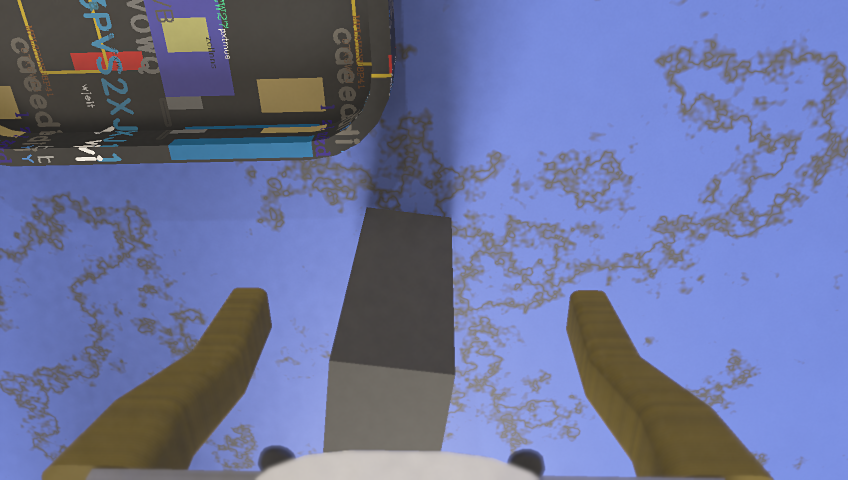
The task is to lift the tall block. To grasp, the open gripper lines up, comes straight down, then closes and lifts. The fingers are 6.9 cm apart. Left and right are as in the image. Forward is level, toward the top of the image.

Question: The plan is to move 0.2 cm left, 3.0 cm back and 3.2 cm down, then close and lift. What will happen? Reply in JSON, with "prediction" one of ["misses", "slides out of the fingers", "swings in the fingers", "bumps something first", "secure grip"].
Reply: {"prediction": "secure grip"}
